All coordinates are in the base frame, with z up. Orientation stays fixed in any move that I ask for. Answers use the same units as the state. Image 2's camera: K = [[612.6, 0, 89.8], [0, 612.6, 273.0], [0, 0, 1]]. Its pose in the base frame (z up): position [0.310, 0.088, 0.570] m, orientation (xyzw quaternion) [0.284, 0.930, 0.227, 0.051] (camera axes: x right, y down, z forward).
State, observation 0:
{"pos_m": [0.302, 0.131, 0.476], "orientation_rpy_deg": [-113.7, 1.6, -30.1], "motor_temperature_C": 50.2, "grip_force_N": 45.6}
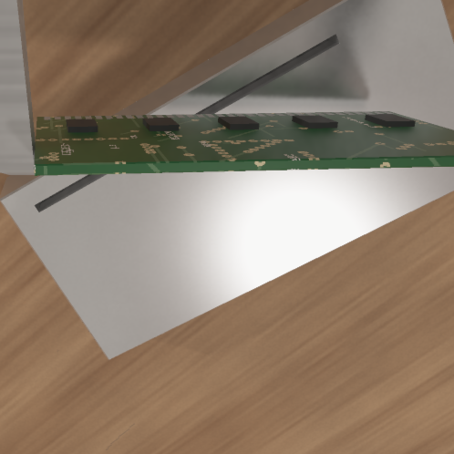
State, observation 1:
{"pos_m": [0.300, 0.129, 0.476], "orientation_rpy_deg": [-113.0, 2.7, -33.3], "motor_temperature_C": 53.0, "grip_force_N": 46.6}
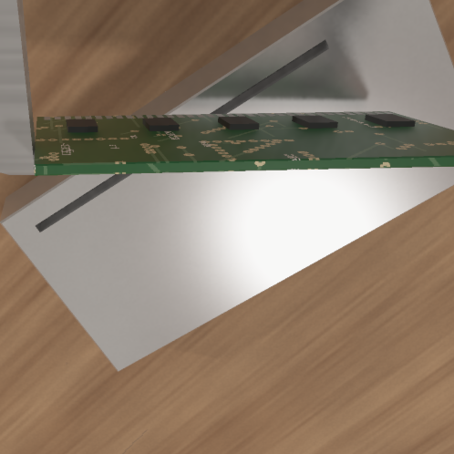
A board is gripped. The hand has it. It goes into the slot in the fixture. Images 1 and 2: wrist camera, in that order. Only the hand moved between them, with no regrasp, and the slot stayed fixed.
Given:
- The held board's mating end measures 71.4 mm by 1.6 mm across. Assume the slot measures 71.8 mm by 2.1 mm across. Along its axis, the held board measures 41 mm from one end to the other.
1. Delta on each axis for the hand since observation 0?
[-0.002, -0.002, 0.000]
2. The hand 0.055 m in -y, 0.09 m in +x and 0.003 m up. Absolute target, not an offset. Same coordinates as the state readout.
[0.390, 0.074, 0.479]
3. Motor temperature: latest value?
53.0 C
